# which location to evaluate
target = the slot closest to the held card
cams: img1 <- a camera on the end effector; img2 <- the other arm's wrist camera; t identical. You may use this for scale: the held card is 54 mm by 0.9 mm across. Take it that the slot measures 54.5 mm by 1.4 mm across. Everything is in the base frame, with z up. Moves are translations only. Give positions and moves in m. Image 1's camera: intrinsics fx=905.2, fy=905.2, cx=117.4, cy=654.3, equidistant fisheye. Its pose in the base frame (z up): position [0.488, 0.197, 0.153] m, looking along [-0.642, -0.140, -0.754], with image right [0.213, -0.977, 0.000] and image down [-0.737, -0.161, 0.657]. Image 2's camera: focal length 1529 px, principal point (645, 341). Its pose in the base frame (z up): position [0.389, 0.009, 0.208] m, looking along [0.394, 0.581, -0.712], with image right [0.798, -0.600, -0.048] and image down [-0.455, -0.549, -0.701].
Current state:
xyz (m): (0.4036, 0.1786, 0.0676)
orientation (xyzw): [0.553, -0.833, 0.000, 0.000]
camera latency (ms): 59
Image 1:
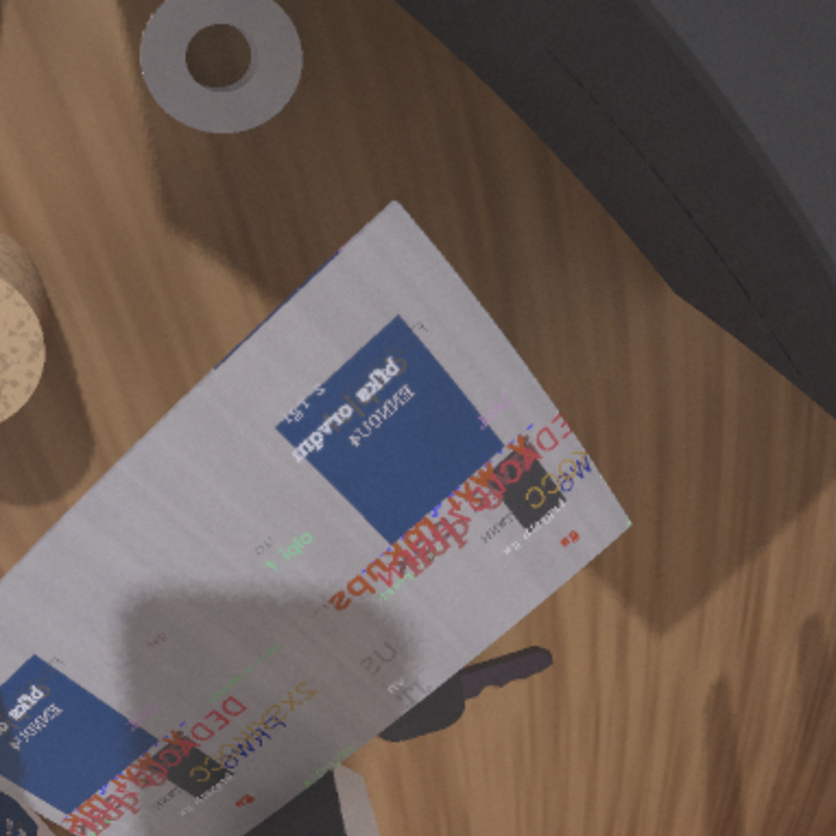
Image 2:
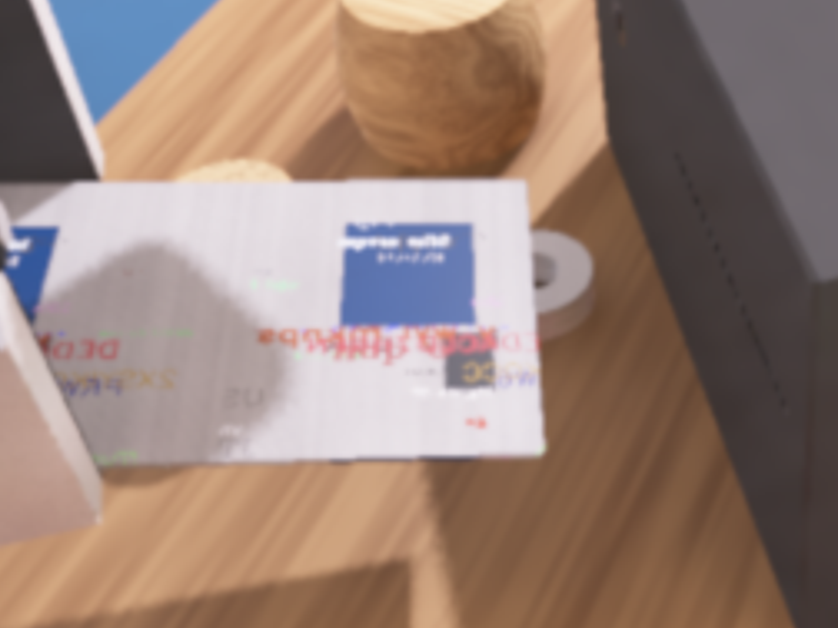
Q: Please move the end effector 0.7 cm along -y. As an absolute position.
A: (0.4036, 0.1716, 0.0676)
